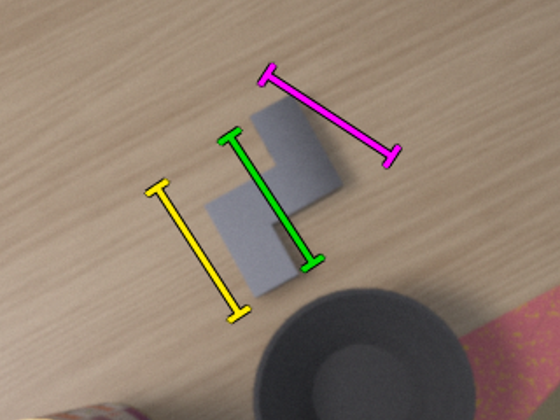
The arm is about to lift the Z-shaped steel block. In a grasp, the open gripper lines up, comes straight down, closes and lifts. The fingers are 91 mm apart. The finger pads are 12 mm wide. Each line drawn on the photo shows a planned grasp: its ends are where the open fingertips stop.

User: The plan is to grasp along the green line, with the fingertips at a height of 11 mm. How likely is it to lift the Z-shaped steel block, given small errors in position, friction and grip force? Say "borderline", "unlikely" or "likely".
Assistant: likely
